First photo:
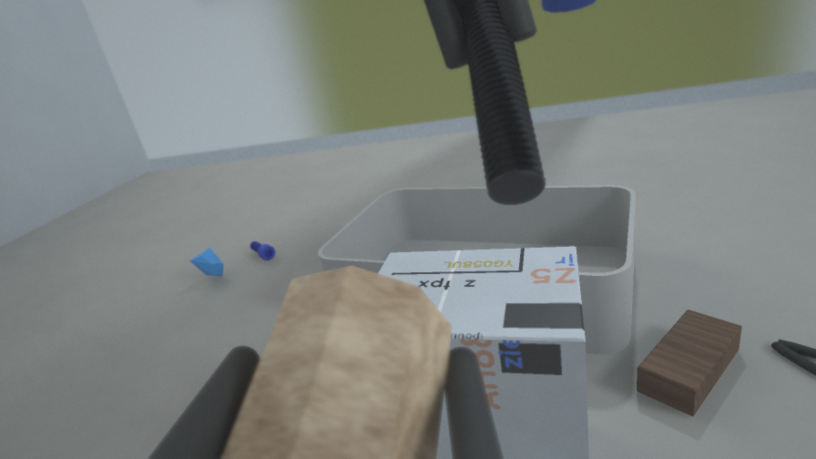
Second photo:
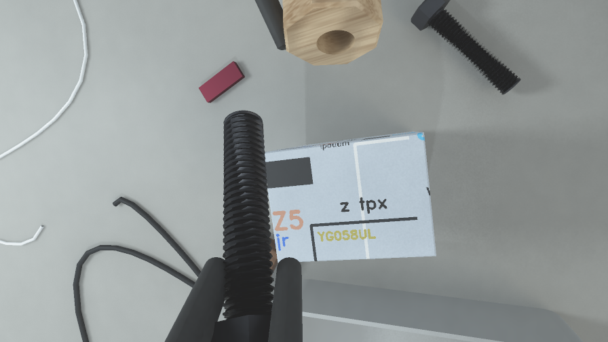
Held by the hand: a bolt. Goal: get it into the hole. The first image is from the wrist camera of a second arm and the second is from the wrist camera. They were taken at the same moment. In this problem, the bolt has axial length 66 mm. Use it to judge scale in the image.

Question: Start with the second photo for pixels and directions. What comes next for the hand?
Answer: Swing the bolt's back end 4° to the left and 15° further from the camera, pivoting on its tip. Move the bolt 29.2 mm to the right and 2.0 mm nearer to the camera. Then push it straight in.
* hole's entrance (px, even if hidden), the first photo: (367, 319)
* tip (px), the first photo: (516, 190)
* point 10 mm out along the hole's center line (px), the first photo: (377, 277)
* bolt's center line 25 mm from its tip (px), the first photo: (499, 99)
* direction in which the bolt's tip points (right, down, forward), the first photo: [0.04, 0.86, -0.51]
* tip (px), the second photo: (243, 122)
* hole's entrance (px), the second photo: (335, 42)
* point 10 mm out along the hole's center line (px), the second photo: (337, 70)
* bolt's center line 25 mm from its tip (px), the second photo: (245, 195)
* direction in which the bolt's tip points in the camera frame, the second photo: [-0.11, -0.85, 0.52]
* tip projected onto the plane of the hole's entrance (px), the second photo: (244, 48)
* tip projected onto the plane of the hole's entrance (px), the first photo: (513, 299)
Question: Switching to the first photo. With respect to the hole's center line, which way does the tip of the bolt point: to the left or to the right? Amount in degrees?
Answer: right, 12°
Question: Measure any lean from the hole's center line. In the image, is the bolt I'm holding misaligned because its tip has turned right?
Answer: Yes
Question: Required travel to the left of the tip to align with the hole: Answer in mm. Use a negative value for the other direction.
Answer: 25.3
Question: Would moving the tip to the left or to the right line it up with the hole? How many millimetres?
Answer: left, 25.3 mm
